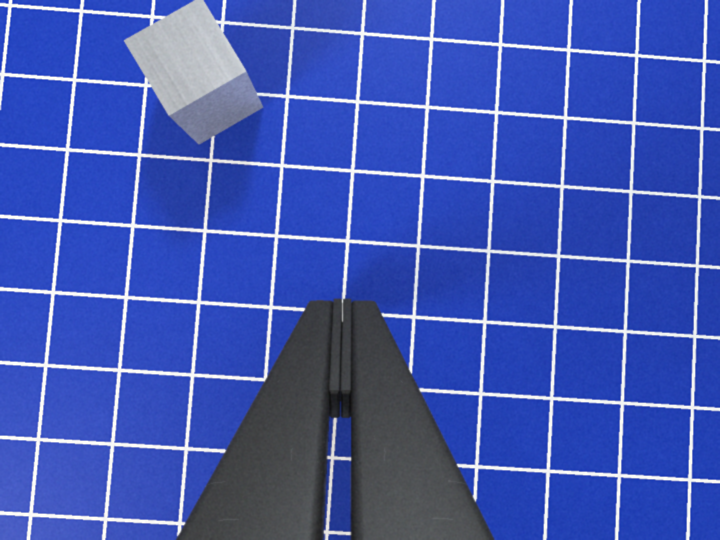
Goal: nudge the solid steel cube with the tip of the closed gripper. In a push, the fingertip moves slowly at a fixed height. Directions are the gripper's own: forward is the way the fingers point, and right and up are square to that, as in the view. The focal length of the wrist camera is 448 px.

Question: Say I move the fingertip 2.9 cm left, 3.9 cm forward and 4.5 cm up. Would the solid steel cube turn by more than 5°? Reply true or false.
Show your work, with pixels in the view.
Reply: The push goes from [342, 311] to [240, 94].
In the view, it goes mostly up.
The center of mass is at [199, 76]. Projected to the push's height, it's at [205, 84].
The push's line passes right of the center of mass.
Pushing up, right of the center of mass, turns it counterclockwise.
Answer: true
